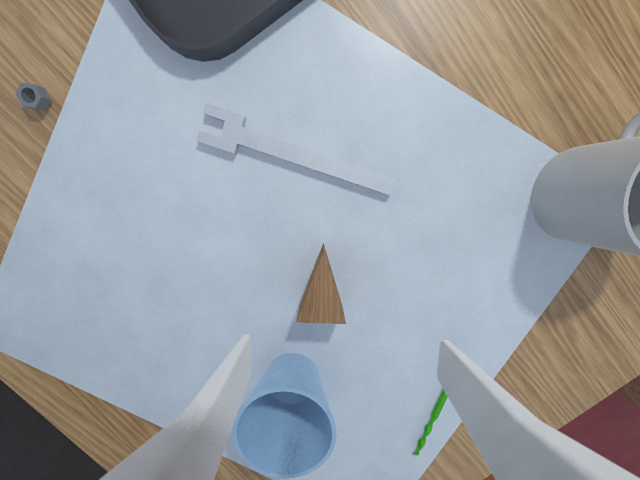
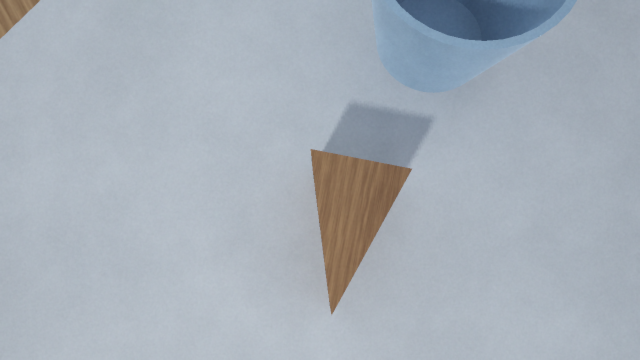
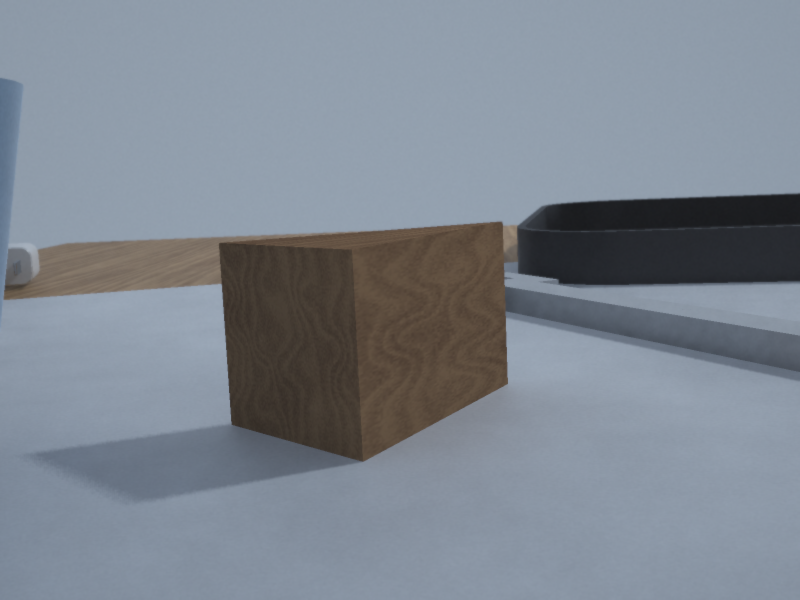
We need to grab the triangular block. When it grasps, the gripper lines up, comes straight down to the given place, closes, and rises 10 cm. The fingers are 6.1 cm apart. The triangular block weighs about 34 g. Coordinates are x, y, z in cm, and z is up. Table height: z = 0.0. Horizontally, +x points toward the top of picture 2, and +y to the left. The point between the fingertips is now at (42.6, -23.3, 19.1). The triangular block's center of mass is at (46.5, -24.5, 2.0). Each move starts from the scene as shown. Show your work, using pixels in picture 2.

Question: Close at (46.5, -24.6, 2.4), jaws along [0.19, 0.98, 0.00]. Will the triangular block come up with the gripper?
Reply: Open fingertips: (285, 199) and (418, 225)
Their height above the table: 2.4 cm
Way in: clear.
The fingers overlap it by 1.6 cm from their tips.
Width at the pads: 3.3 cm
Once gripped, the pads press on it about 20° from head-on.
Weight: about 34 g
Center of mass: (348, 214), 0.1 cm horizontally from the middle of where it's gripped
The pads can hold that.
Answer: Yes

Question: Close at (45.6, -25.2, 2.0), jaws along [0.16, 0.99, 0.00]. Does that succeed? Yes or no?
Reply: Open fingertips: (297, 222) and (430, 244)
Their height above the table: 2.0 cm
Way in: clear.
The fingers overlap it by 1.9 cm from their tips.
Width at the pads: 2.8 cm
Once gripped, the pads press on it about 20° from head-on.
Weight: about 34 g
Center of mass: (348, 214), 0.7 cm horizontally from the middle of where it's gripped
The pads can hold that.
Answer: Yes

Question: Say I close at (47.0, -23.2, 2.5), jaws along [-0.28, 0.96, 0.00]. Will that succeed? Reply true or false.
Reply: Open fingertips: (253, 219) and (383, 182)
Their height above the table: 2.5 cm
Way in: a finger hits the triangular block at (392, 188).
Answer: false
